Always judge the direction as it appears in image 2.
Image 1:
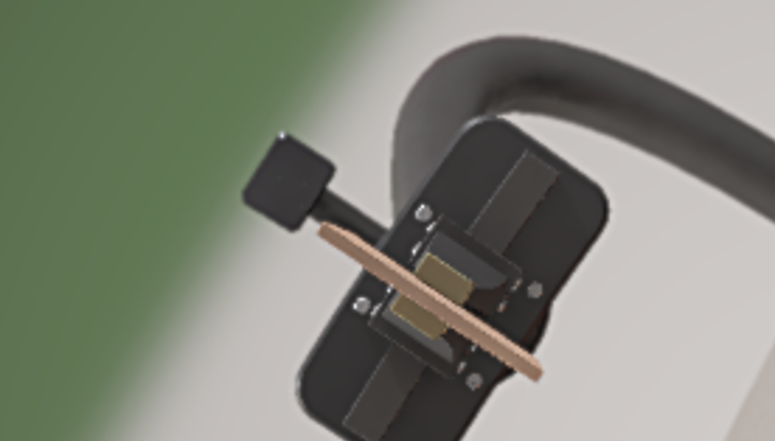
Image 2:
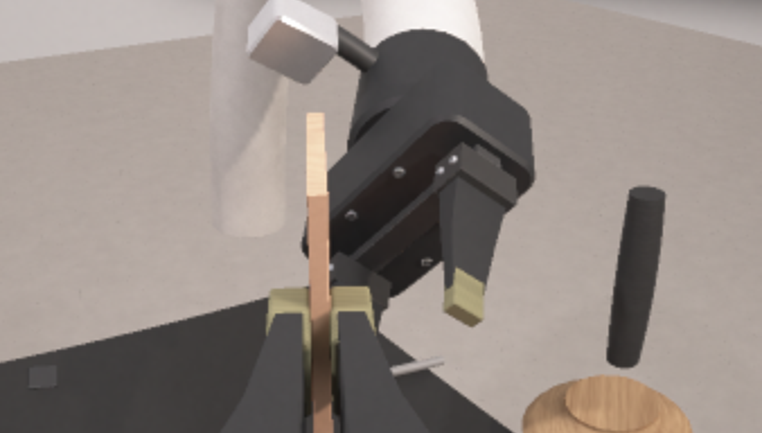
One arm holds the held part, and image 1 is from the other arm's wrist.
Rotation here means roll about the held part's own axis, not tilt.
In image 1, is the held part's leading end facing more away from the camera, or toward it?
Toward
